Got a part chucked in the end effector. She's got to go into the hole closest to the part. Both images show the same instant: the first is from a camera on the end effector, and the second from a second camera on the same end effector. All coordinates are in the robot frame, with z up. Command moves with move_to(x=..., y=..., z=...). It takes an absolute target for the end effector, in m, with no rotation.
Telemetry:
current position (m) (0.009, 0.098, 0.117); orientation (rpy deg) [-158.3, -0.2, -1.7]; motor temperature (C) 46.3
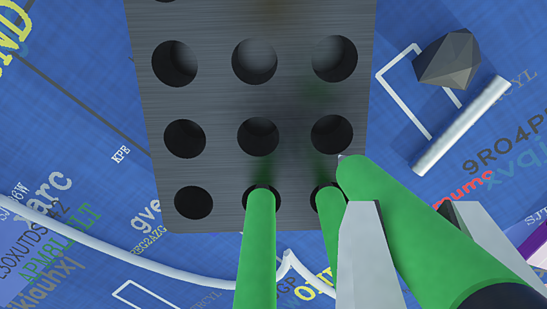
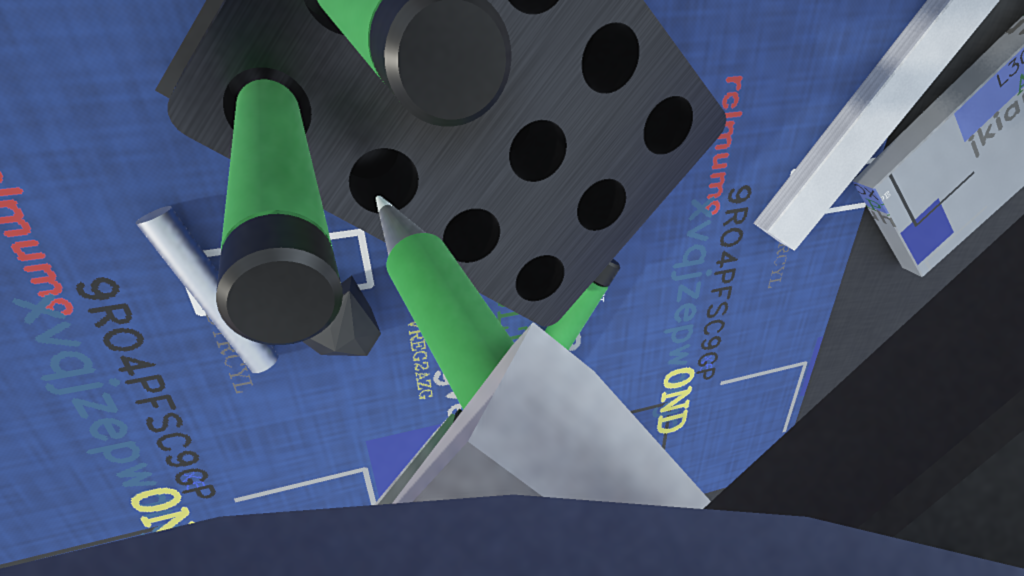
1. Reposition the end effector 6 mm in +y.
move_to(x=0.009, y=0.104, z=0.117)
